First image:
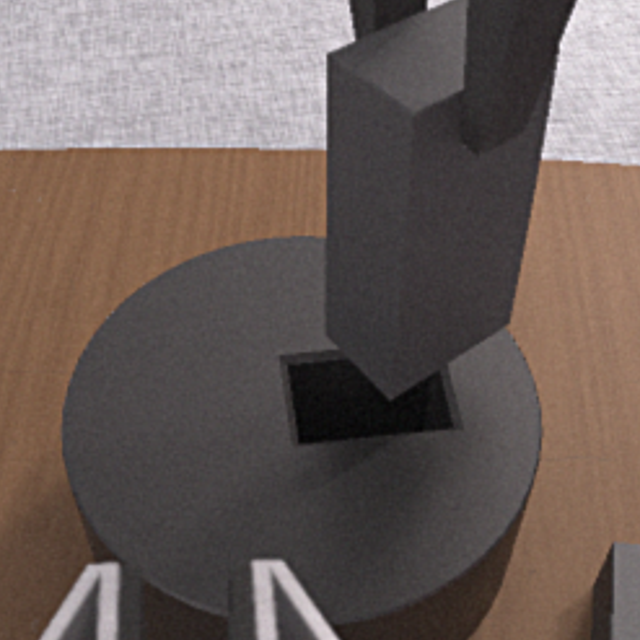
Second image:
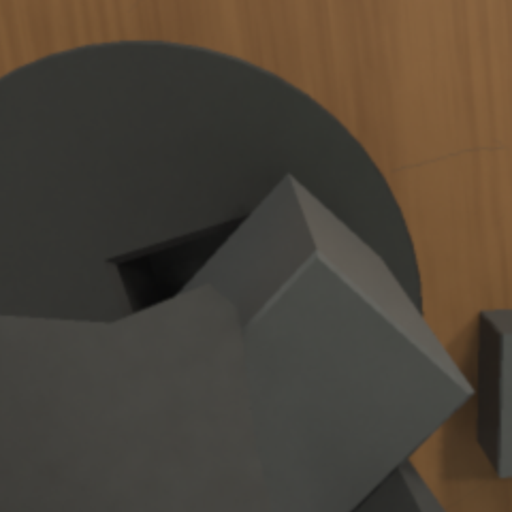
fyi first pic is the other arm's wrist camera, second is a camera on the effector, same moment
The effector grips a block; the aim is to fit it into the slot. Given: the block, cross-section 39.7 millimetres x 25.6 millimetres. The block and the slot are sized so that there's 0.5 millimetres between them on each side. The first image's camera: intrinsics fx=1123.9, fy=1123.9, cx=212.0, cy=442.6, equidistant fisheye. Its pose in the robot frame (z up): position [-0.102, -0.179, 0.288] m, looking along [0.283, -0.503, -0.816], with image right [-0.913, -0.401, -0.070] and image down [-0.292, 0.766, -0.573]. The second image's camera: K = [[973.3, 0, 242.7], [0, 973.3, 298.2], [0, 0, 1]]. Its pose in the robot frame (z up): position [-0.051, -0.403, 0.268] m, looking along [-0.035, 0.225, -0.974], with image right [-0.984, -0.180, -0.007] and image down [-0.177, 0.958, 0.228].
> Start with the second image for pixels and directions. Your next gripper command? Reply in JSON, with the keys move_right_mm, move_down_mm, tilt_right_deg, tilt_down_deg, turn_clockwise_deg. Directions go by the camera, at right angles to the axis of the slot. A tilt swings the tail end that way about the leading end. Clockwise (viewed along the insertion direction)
{"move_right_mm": -10.7, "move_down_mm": 6.1, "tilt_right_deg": 0, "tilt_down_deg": 0, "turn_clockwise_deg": 30}
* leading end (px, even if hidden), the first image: (418, 330)
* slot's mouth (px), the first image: (369, 391)
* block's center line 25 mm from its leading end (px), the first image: (425, 261)
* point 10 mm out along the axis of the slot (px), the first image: (371, 367)
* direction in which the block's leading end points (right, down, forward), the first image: [0.07, 0.57, 0.82]
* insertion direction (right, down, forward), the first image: [0.07, 0.57, 0.82]
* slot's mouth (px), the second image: (219, 294)
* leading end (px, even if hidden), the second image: (268, 286)
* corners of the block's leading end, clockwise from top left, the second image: (288, 177), (376, 257), (249, 391), (161, 315)
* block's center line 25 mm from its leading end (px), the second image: (270, 316)
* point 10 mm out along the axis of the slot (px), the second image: (217, 304)
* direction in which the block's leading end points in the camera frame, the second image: [0.01, -0.23, 0.97]
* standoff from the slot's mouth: 19.7 mm
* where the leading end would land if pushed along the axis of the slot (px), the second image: (266, 267)
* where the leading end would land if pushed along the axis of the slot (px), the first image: (412, 379)

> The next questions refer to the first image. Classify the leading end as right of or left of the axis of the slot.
right
